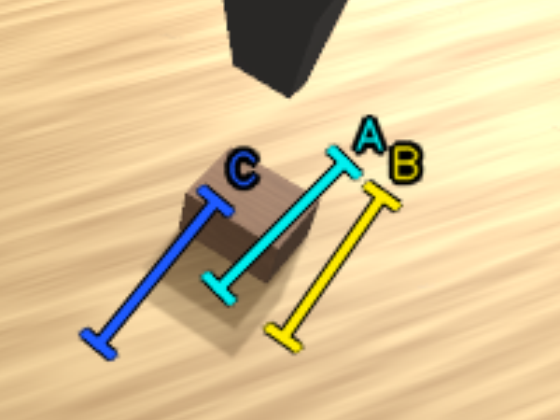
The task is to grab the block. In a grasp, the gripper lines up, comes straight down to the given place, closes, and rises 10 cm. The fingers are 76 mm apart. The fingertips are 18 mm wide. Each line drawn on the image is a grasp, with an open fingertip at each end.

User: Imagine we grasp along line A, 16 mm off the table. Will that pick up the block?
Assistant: Yes.
